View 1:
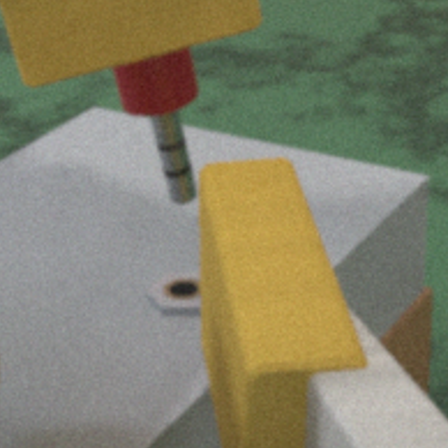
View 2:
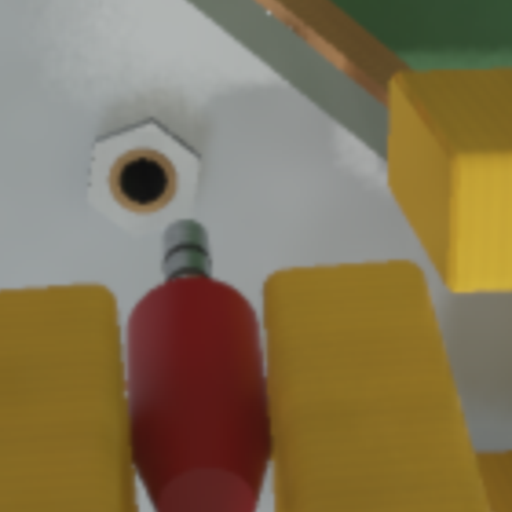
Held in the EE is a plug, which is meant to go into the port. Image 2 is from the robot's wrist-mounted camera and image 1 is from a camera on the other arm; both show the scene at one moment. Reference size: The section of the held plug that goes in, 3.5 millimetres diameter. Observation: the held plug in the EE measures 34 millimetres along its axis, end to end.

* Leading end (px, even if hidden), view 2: [185, 236]
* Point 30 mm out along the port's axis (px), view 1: [168, 74]
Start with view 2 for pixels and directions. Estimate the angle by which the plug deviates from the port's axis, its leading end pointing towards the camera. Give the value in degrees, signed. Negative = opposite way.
+8
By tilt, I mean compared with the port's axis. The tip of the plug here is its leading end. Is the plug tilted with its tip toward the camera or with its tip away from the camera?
It's tilted 8° with its tip toward the camera.
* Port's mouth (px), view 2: [143, 180]
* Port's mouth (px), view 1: [183, 289]
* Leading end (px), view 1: [184, 199]
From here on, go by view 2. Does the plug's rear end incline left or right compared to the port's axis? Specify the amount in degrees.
3° right
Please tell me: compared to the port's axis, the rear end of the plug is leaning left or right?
Right
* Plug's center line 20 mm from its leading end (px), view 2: [196, 381]
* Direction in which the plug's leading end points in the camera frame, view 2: [-0.09, -0.55, 0.83]
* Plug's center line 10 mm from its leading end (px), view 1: [167, 128]
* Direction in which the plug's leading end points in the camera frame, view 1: [0.22, 0.83, 0.52]
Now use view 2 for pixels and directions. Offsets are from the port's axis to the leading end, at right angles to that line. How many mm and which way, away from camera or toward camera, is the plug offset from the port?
0.9 mm toward the camera.
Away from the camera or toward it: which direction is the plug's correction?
Away from the camera.
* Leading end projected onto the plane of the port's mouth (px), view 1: [191, 302]
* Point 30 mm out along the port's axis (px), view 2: [131, 323]
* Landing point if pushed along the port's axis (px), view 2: [186, 172]
